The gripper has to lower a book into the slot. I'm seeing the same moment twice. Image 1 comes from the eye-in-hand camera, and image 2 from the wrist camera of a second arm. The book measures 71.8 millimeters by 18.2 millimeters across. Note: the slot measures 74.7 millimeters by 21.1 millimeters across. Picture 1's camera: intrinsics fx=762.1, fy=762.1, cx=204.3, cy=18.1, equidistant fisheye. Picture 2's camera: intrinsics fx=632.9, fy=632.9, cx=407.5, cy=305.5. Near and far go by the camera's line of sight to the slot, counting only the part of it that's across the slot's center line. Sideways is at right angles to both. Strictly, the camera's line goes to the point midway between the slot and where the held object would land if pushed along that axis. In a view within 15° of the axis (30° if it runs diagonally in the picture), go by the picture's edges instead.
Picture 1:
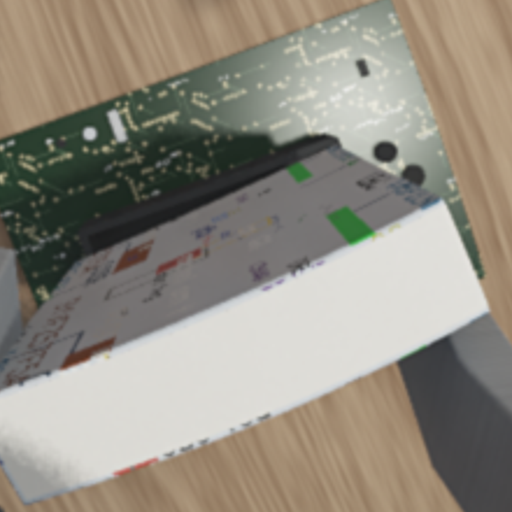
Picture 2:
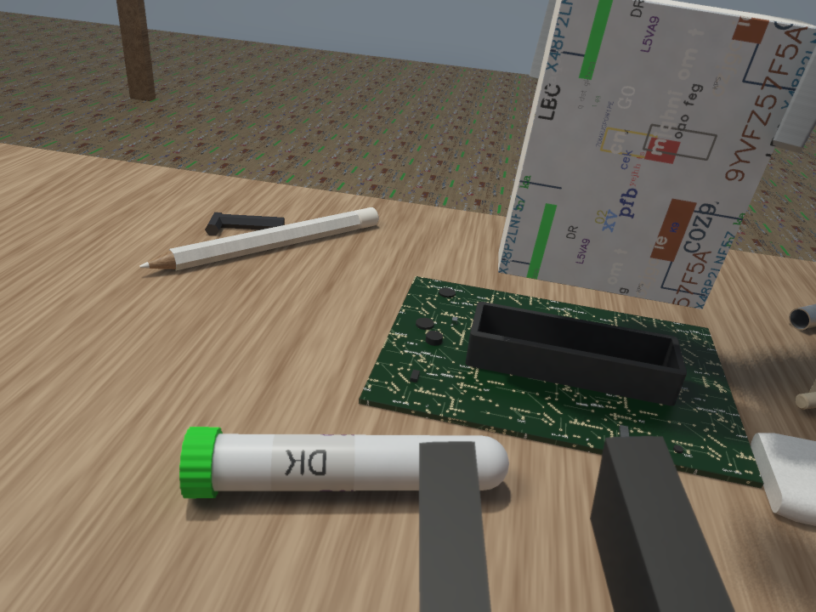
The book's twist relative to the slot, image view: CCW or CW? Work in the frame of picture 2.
CCW

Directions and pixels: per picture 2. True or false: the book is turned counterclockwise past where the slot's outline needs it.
True

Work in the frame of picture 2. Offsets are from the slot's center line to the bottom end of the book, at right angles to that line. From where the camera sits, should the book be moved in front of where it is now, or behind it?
behind

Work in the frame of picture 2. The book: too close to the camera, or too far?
Too close

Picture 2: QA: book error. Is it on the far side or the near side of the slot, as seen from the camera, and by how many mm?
Near side, 2.2 mm

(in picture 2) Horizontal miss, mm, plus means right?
1.9 mm

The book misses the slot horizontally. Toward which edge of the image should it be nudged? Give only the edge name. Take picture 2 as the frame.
left

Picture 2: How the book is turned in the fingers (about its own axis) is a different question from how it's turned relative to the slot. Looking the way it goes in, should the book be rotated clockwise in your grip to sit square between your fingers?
Yes

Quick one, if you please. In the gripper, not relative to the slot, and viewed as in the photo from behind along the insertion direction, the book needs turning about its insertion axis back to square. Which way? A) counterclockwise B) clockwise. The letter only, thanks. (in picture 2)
B

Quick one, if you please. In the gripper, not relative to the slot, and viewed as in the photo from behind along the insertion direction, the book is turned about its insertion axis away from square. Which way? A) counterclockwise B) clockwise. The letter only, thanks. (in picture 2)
A

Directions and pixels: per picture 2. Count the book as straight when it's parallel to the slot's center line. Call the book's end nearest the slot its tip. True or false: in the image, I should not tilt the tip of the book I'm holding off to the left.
True

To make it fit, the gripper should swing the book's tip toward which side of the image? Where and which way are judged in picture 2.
Right

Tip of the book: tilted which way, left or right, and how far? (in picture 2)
3° to the left
